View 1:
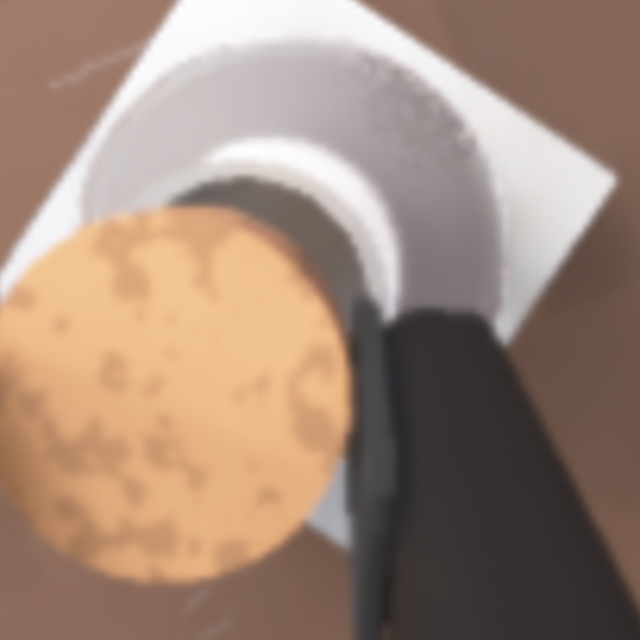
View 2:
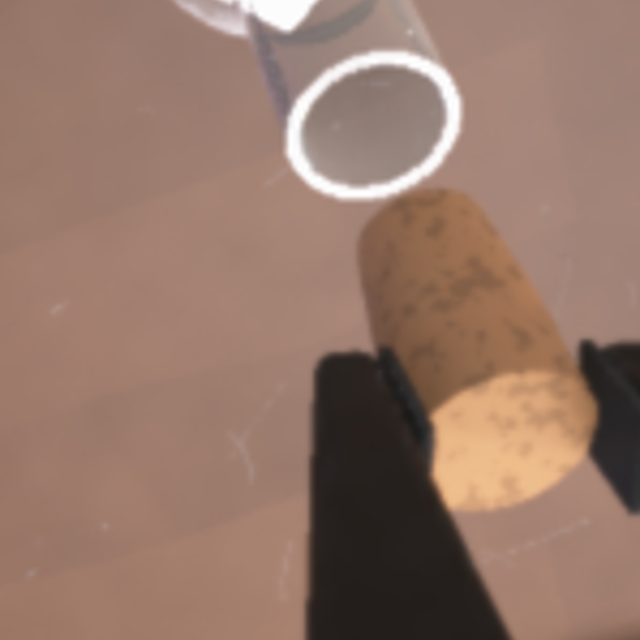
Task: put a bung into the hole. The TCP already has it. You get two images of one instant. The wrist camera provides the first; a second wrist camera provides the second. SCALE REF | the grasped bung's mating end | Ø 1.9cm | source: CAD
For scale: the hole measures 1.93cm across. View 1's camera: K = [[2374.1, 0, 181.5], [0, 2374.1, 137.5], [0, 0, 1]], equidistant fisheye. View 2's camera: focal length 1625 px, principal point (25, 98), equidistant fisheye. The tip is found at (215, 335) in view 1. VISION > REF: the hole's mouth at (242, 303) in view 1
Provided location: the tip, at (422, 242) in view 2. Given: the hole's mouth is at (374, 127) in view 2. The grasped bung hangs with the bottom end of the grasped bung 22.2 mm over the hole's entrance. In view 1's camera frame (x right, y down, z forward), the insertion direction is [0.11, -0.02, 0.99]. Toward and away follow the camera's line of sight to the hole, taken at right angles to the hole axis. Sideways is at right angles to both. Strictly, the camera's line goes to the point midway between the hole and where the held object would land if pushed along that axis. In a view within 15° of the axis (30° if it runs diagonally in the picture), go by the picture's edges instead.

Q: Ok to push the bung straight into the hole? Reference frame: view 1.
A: Yes. It's lined up and straight, so guide it straight in.
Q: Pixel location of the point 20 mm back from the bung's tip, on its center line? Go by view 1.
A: (184, 372)
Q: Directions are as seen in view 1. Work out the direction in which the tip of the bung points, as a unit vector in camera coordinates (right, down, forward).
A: [0.11, -0.02, 0.99]
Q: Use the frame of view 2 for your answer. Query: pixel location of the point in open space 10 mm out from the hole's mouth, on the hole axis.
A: (395, 177)
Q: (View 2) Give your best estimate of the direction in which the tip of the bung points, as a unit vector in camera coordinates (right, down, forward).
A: [-0.08, -0.57, 0.81]
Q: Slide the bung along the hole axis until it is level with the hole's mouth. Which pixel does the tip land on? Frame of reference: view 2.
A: (374, 126)
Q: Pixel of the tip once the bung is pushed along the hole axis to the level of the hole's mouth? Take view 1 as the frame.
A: (242, 305)
